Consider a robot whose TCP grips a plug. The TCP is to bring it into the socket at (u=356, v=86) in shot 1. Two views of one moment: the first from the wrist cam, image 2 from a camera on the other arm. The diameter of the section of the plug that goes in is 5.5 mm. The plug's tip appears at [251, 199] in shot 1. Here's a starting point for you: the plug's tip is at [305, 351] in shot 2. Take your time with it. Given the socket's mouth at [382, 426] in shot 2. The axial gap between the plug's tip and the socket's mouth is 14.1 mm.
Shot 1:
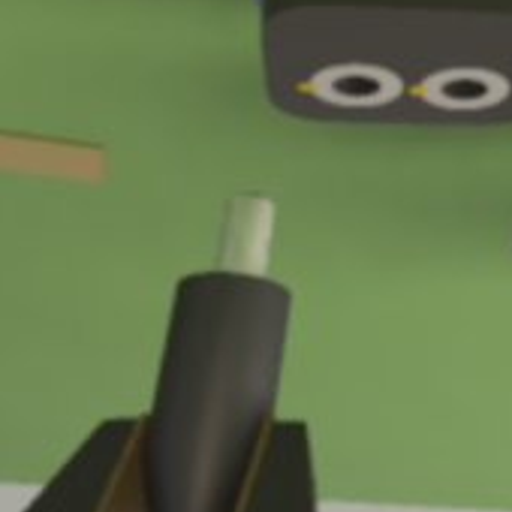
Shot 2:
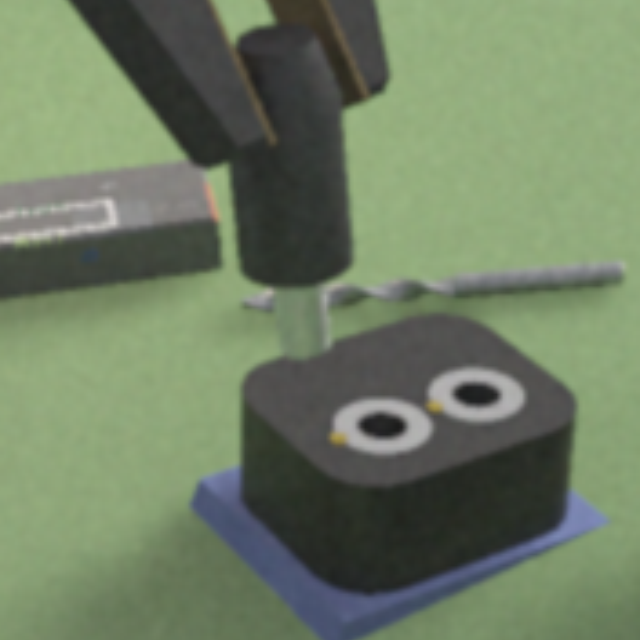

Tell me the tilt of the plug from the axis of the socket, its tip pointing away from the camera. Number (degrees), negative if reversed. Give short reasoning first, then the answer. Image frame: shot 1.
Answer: Tip at [251, 199]
30 mm back along its center line: [203, 473]
If it were straight, that would be at [231, 476]
The difference has a component of 2.4 px closer to the camera
At about 1.46 px/mm, that's 2.4 / 1.46 = 1.6 mm
Its tail end leans asin(1.6 / 30) = 3° that way, so its tip points farther from the camera
Answer: 3
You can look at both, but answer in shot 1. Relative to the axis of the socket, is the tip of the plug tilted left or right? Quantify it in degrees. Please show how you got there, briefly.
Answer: Tip at [251, 199]
30 mm back along its center line: [203, 473]
If it were straight, that would be at [231, 476]
The difference has a component of 27.3 px left
At about 10.41 px/mm, that's 27.3 / 10.41 = 2.6 mm
Its tail end leans asin(2.6 / 30) = 5° that way, so its tip points right
Answer: right, 5°
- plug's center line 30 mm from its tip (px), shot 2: [280, 95]
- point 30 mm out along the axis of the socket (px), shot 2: [392, 188]
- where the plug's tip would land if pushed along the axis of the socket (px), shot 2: [302, 461]
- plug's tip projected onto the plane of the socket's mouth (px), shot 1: [258, 88]
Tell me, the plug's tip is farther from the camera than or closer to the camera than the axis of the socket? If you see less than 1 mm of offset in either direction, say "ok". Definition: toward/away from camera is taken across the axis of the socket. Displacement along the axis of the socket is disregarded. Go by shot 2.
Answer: closer
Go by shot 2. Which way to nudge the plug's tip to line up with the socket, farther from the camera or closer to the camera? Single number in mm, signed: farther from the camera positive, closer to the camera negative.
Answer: 7.5
